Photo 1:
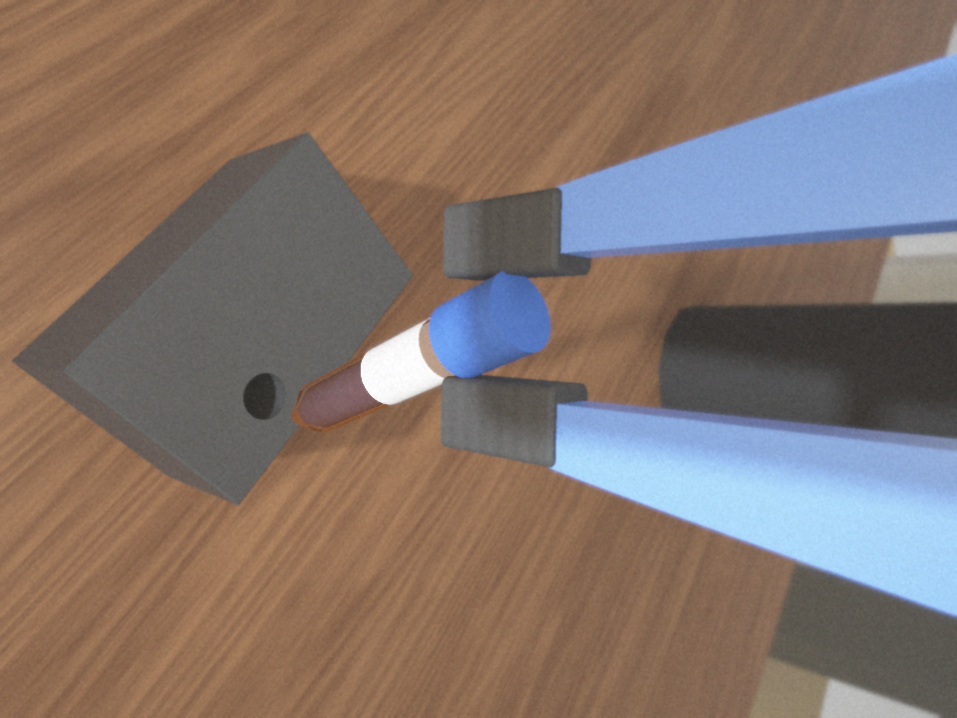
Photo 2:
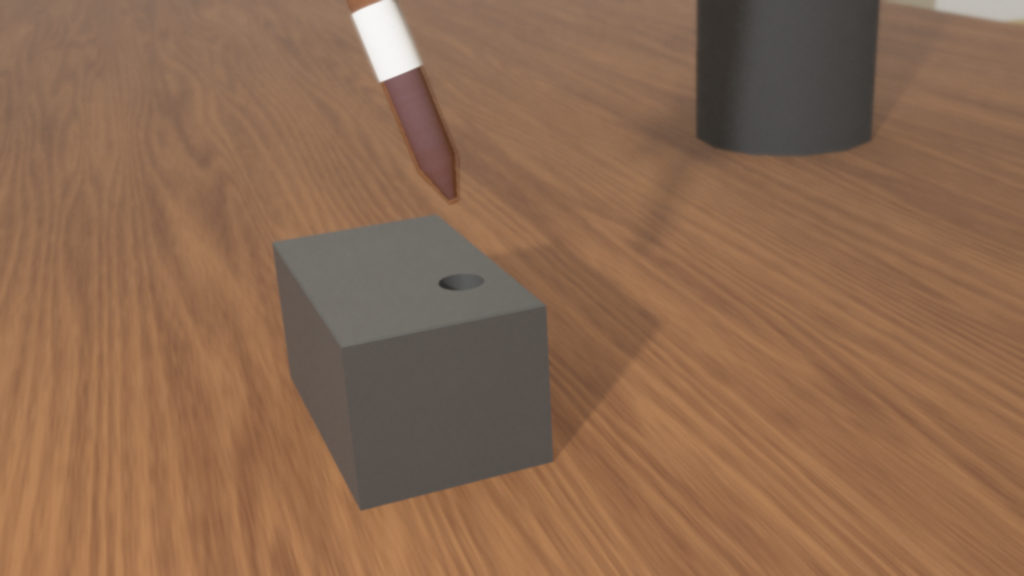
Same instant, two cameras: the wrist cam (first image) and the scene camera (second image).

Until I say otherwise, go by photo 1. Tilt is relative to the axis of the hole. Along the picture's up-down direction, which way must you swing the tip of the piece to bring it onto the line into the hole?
Upward
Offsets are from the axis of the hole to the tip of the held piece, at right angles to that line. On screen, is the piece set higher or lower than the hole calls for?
lower
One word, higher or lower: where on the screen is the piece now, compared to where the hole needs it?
lower
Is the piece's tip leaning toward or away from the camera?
It's leaning away from the camera.
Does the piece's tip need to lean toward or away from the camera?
It needs to lean toward the camera.
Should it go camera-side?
No.
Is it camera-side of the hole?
Yes.
